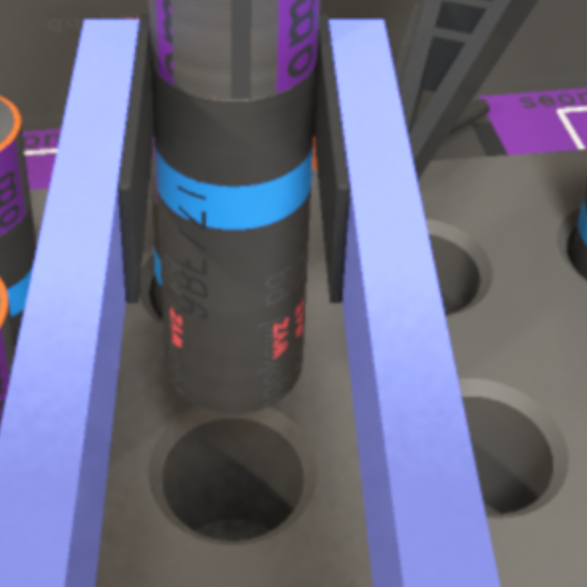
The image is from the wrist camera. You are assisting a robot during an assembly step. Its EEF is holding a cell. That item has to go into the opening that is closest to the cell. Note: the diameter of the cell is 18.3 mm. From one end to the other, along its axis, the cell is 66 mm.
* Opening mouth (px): (232, 468)
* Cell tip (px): (234, 360)
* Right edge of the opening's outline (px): (304, 468)
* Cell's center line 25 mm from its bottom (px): (234, 217)
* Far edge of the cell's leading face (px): (234, 309)
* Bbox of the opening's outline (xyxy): [161, 410, 304, 533]
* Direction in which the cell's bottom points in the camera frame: [0.00, 0.84, 0.54]
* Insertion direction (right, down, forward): [0.00, 0.83, 0.55]
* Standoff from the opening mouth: 24.4 mm
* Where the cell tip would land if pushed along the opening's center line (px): (234, 475)
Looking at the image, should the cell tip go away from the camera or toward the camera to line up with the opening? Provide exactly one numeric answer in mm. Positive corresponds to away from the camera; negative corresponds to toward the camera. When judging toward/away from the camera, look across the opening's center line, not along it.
1.1
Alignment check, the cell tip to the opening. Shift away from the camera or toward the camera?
Away
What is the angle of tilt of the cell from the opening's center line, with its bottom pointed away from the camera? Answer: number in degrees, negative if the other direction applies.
-1
